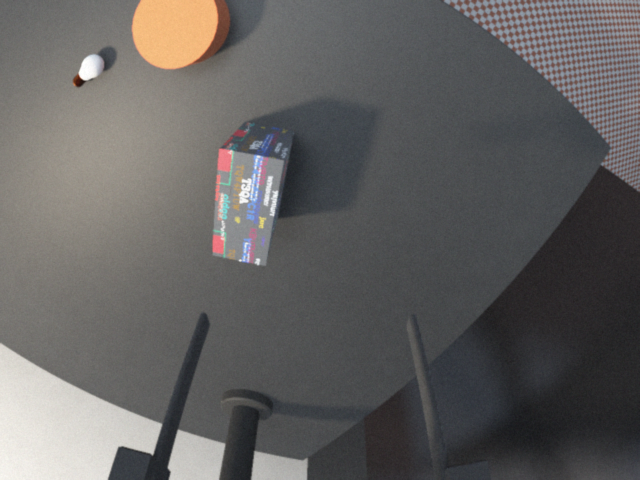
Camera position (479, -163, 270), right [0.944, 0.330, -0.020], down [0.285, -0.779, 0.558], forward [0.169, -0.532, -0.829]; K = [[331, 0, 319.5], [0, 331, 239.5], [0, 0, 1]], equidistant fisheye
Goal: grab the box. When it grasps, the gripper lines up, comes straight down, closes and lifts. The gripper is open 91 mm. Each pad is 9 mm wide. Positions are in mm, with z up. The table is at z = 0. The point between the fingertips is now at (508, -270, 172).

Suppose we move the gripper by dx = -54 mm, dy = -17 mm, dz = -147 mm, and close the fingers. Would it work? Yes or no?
Yes
